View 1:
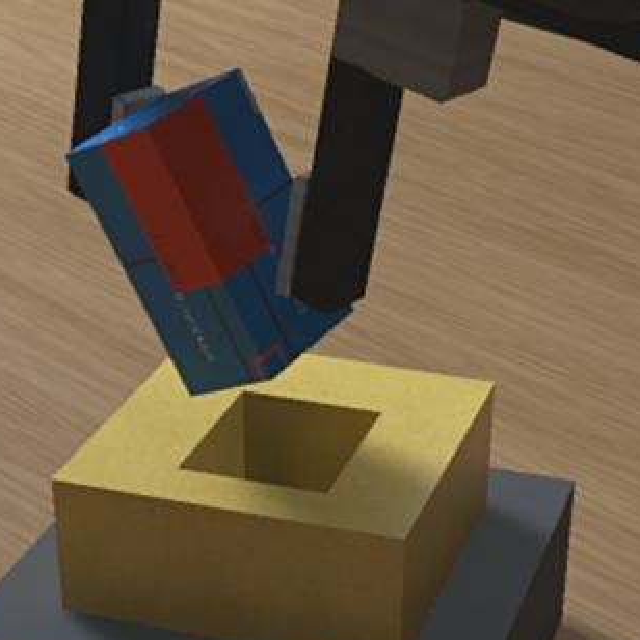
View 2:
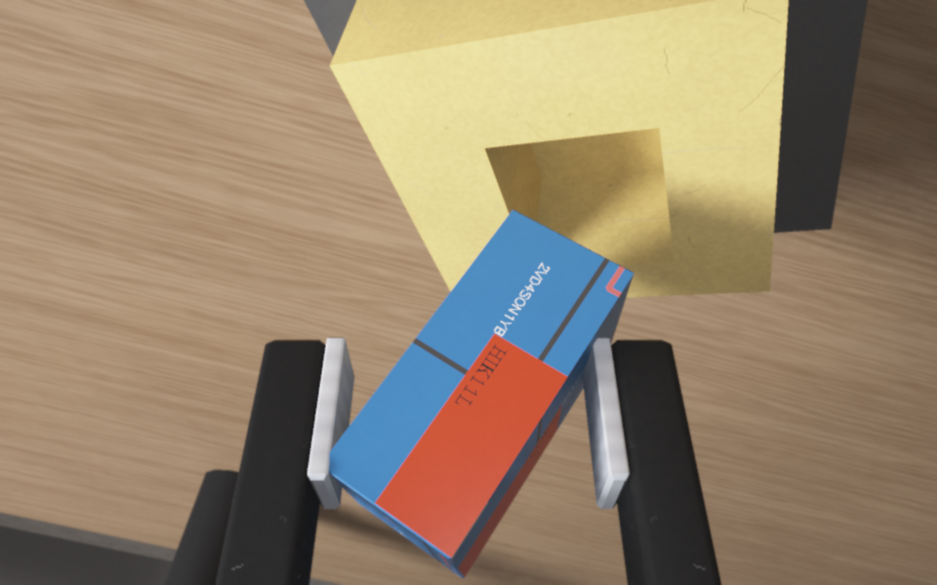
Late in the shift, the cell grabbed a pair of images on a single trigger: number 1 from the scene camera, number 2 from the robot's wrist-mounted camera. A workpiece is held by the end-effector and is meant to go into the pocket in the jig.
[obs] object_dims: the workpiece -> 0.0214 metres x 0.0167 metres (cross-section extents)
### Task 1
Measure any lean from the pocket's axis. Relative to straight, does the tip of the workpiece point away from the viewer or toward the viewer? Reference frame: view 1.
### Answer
toward
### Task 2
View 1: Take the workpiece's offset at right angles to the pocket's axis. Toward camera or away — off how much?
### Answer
1.3 mm away from the camera.
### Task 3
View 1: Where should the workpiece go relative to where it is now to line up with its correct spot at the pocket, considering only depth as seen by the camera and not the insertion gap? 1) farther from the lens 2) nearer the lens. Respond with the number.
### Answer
2
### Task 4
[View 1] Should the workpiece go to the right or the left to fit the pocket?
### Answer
It should go to the right.
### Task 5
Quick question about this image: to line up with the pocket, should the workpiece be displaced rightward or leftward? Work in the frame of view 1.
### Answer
It should be displaced rightward.
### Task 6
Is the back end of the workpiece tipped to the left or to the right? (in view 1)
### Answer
left
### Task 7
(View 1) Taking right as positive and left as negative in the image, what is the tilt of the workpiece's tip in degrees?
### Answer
25°
